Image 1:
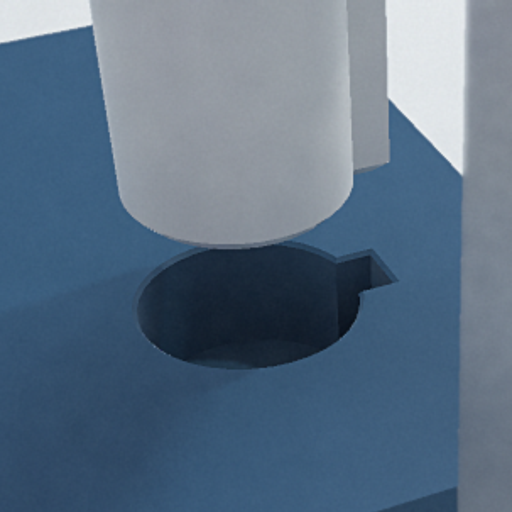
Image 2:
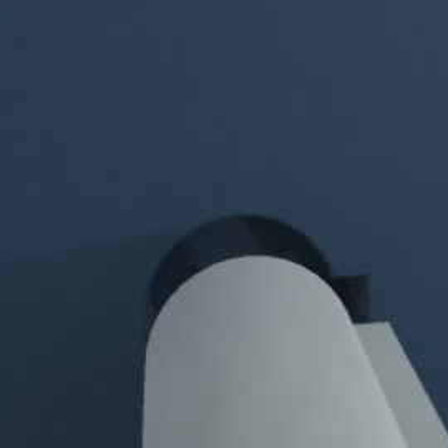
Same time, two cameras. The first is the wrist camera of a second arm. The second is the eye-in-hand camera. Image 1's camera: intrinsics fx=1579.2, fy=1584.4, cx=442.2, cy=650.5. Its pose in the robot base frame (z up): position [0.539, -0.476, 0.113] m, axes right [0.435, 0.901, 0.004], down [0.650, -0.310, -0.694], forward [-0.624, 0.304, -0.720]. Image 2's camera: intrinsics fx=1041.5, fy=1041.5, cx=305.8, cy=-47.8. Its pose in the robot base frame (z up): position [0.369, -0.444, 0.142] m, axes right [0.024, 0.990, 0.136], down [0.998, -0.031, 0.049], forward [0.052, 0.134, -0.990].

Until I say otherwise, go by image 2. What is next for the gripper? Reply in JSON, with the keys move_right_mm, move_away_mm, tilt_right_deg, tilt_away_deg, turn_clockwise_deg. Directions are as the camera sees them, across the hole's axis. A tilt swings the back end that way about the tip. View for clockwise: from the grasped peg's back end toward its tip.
{"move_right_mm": 0.0, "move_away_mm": 0.1, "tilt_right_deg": 0, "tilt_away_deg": 0, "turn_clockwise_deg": 0}

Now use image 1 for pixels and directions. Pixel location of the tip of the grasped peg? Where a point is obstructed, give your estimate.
(237, 193)

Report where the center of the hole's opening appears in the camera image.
(248, 300)

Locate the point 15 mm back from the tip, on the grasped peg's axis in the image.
(221, 30)

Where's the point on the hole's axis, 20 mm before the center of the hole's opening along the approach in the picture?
(228, 102)

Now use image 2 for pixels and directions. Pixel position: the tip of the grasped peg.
(251, 354)

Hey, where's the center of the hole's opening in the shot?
(242, 311)

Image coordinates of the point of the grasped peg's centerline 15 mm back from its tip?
(265, 429)

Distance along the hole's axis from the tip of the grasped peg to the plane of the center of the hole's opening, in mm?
11.3 mm

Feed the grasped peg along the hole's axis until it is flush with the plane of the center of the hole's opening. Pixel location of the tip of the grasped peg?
(242, 311)

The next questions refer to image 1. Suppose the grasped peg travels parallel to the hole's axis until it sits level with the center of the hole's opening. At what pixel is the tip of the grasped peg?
(248, 299)
